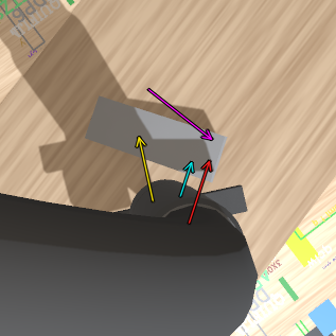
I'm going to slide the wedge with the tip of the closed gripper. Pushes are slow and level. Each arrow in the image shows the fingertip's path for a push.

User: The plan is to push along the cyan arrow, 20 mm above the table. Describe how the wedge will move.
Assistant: It slides, and turns counterclockwise by about 15° (seen from above).
